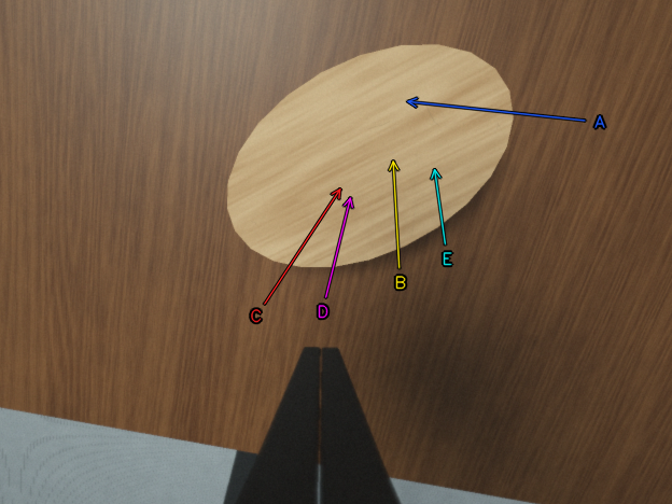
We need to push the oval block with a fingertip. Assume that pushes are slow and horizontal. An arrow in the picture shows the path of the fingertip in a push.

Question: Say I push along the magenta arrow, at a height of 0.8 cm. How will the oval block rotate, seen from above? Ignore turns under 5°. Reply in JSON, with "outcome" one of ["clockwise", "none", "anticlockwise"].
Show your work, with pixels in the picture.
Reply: The push goes from [325, 297] to [350, 198].
In the picture, it goes mostly up.
The center of mass is at [362, 159].
The push's line passes through the center of mass.
Pushing up, through the center of mass, slides it with almost no turn.
Answer: {"outcome": "none"}
